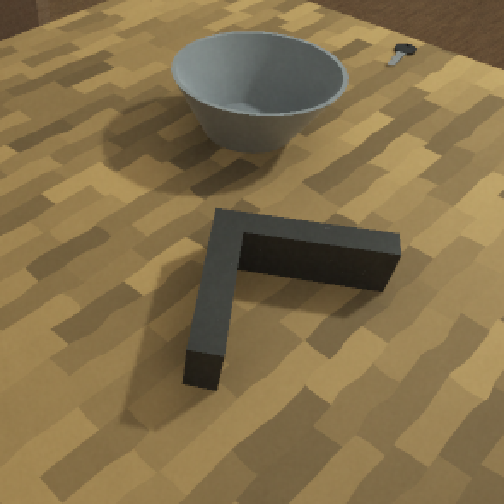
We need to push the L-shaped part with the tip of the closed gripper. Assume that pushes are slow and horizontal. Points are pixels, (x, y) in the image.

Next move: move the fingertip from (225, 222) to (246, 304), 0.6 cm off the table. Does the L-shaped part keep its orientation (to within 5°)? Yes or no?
No
